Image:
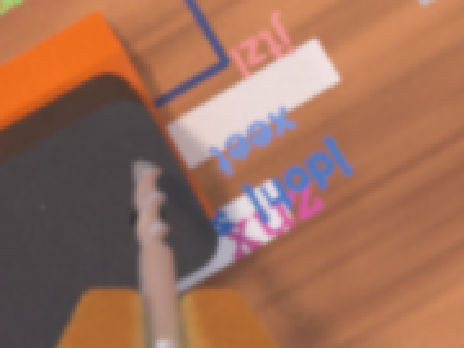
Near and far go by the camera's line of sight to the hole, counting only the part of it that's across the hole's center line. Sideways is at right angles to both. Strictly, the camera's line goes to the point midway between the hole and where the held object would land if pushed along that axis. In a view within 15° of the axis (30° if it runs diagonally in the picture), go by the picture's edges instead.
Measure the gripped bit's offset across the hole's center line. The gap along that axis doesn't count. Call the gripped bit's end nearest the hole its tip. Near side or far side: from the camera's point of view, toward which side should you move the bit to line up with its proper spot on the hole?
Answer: Far side

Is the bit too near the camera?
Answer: Yes

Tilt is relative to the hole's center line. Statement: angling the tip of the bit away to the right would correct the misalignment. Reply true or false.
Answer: false

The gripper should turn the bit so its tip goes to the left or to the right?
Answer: So the tip goes to the left.
